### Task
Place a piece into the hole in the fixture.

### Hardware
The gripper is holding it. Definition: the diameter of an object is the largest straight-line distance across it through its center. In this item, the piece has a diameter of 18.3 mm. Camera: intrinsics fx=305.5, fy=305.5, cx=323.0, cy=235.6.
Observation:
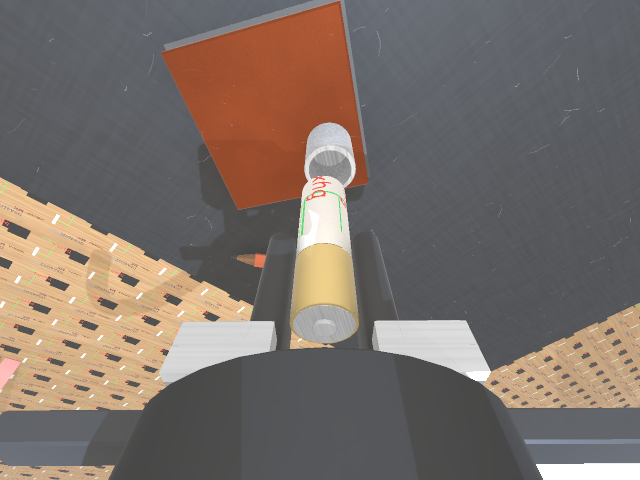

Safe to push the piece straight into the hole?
Not yet. Move the piece 3.1 mm to the right and 0.7 mm nearer to the camera. Then slide it straight in.
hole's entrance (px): [330, 170]
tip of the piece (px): [323, 194]
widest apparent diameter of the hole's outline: 43 px
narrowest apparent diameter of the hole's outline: 39 px
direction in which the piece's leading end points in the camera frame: [0.00, -0.63, 0.77]
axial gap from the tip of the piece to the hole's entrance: 20.3 mm
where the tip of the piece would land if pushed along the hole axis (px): [323, 172]
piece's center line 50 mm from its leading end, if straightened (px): [324, 282]
